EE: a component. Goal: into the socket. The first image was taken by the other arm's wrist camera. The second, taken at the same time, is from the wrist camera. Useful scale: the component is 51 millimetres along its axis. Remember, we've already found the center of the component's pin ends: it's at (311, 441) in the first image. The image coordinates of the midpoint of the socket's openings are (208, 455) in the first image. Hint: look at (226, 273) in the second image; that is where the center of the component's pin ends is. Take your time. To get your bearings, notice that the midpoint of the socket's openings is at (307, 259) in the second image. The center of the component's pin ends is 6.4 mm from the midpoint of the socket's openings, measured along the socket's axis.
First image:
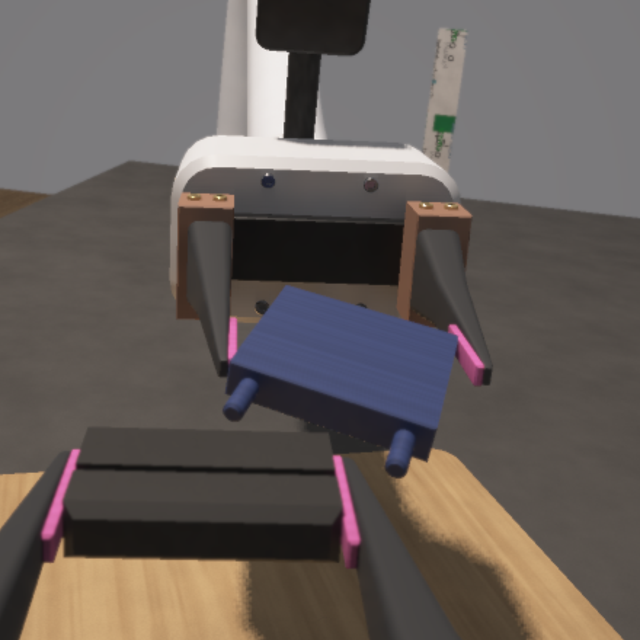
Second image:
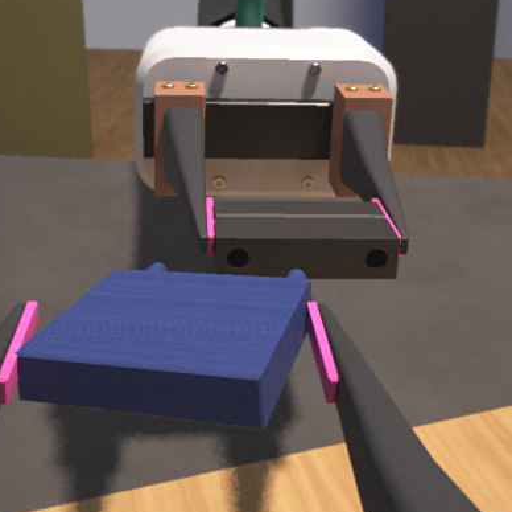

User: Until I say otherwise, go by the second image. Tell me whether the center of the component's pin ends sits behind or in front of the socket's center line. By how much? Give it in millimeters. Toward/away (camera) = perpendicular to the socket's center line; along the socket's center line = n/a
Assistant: 4.1 mm in front
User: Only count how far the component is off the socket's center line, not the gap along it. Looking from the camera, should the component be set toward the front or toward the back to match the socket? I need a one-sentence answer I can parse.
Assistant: It should be set toward the back.
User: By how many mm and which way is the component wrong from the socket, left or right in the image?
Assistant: 19.3 mm left
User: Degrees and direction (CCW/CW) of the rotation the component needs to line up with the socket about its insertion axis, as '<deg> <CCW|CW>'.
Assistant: 7 CW
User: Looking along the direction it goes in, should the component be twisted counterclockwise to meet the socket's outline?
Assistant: No.
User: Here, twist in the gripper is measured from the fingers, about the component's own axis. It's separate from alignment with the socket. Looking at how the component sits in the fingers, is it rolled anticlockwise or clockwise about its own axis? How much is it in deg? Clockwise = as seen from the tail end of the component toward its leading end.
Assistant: 6° anticlockwise
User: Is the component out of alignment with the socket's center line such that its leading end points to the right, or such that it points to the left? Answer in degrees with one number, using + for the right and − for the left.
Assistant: 19
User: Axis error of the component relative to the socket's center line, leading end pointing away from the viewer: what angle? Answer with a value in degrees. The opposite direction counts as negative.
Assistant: 11
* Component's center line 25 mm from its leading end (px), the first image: (342, 376)
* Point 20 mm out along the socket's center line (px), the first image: (211, 402)
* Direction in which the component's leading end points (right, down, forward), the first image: [-0.33, 0.33, -0.89]
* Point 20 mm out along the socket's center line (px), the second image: (322, 304)
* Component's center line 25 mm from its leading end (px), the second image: (187, 320)
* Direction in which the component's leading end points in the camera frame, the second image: [0.32, -0.14, 0.94]
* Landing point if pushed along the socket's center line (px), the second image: (225, 260)
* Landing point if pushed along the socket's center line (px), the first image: (314, 459)
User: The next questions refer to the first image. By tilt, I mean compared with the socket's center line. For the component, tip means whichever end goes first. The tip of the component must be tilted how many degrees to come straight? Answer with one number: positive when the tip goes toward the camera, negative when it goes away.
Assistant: +4°
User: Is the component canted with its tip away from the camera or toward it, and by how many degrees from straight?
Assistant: Tip away from the camera, 4°
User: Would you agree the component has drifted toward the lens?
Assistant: No
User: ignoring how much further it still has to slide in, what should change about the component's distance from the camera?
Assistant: make it closer
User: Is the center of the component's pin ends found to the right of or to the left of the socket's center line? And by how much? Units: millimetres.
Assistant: 19.6 mm right
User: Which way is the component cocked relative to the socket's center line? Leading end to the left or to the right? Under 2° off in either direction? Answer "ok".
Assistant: Left
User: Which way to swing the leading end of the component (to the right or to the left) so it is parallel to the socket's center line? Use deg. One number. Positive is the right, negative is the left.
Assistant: 21
